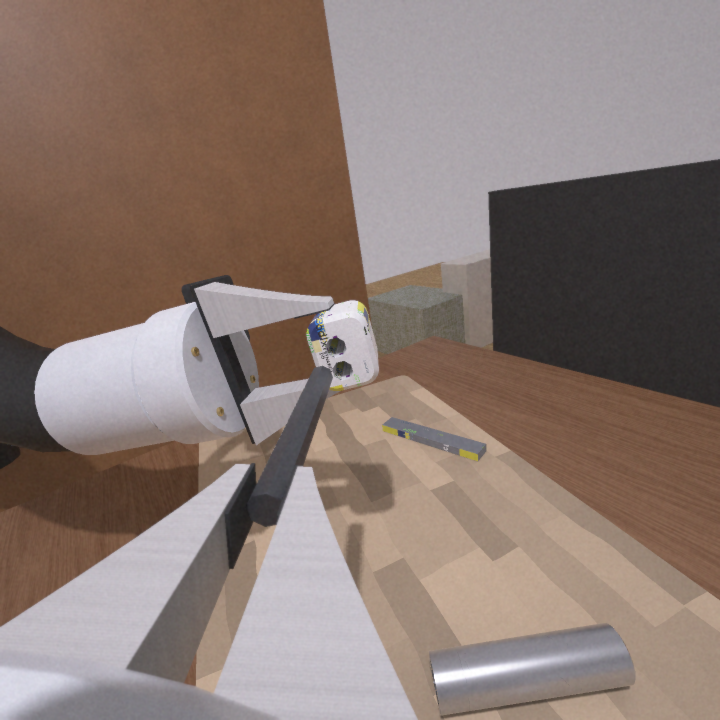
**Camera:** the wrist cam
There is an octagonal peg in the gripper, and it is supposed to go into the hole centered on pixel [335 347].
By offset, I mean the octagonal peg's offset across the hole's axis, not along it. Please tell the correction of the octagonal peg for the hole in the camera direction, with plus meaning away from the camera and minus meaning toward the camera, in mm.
-9.2 mm
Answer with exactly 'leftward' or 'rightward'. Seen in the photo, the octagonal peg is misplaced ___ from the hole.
leftward
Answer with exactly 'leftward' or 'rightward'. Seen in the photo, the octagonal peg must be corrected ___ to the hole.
rightward
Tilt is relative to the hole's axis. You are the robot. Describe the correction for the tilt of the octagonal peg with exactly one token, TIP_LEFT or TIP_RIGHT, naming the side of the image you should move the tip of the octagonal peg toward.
TIP_LEFT
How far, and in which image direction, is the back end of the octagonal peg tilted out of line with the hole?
2° to the left
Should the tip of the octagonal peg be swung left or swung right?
It should be swung left.
